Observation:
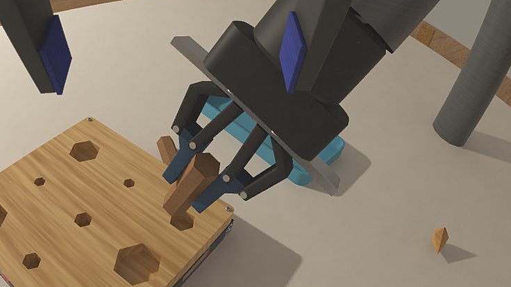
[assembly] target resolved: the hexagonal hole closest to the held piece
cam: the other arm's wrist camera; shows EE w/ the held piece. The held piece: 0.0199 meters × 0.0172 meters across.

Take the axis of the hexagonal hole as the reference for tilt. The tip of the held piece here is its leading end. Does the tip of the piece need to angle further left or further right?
Further right
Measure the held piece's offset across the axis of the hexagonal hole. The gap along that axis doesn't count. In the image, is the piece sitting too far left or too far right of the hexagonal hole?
Left
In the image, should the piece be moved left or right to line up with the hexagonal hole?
Right
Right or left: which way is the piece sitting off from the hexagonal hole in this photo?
left
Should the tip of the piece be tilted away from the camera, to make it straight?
No
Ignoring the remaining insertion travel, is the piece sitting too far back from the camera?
No.
